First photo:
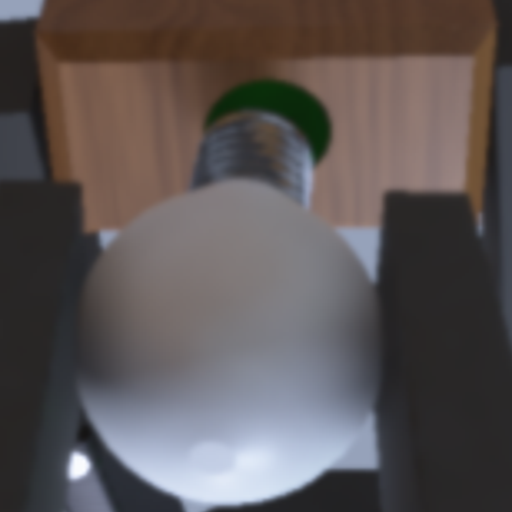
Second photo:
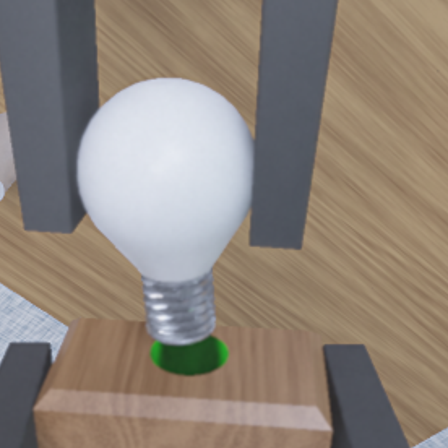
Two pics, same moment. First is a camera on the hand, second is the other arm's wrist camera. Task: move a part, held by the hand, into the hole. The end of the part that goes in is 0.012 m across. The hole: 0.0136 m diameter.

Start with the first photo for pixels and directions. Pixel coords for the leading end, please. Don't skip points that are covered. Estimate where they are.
(254, 156)
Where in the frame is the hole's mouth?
(267, 132)
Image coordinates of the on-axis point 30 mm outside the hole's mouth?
(269, 328)
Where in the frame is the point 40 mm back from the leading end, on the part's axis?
(214, 448)
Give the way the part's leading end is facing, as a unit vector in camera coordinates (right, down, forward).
[0.10, -0.58, 0.81]
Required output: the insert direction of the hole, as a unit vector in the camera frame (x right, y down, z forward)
[0.02, -0.58, 0.81]
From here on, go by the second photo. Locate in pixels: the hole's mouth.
(189, 352)
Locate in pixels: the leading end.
(181, 326)
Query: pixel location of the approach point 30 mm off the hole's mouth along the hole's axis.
(190, 189)
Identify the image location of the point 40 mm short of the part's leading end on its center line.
(161, 89)
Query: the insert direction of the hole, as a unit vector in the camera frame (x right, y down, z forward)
[0.00, 0.87, 0.50]
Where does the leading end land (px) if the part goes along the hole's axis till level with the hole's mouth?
(181, 350)
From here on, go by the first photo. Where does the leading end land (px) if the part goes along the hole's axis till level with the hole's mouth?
(254, 129)
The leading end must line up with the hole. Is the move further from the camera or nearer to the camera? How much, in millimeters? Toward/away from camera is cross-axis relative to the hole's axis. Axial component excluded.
0 mm
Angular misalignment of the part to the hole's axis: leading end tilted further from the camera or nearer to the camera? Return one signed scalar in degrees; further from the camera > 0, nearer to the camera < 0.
0
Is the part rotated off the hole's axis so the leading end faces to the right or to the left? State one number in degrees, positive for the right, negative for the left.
4
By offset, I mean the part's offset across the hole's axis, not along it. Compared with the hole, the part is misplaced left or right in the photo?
Left
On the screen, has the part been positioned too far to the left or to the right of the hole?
It has been positioned too far to the left.
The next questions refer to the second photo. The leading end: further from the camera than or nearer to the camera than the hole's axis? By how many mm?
Further, 1 mm
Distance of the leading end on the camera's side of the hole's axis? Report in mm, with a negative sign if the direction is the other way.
-1
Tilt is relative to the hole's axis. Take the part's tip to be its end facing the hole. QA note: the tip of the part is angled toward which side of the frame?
Right
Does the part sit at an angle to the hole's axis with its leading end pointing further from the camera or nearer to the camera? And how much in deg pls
Nearer, 1°
